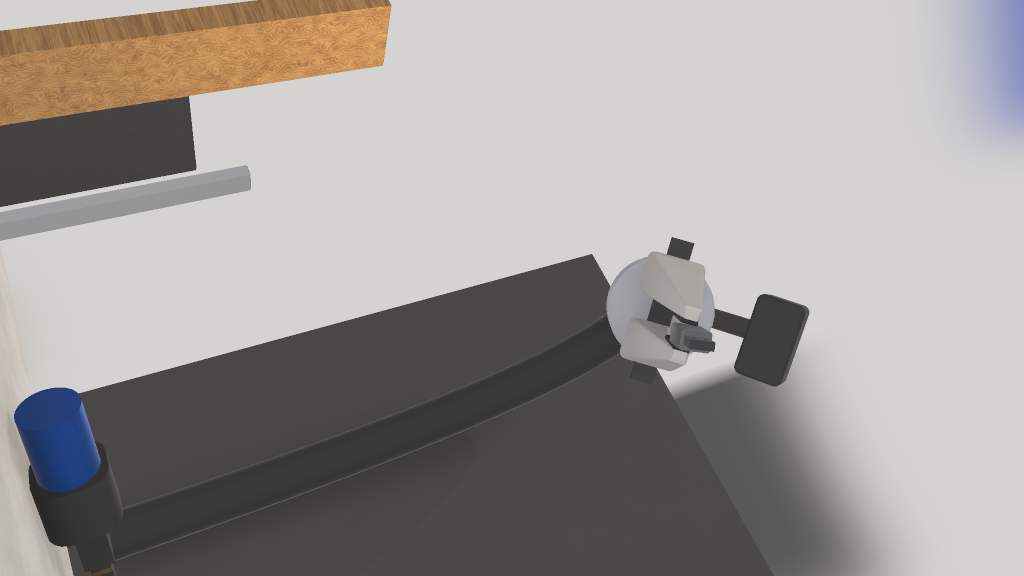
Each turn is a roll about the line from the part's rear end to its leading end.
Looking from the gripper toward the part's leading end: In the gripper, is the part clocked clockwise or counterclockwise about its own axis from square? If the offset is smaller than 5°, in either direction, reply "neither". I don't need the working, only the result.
clockwise
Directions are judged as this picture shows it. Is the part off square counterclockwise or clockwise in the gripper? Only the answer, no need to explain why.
counterclockwise
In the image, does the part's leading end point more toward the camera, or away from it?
toward
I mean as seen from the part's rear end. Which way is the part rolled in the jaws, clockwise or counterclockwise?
clockwise
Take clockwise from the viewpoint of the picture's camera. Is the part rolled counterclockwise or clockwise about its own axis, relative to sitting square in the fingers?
counterclockwise
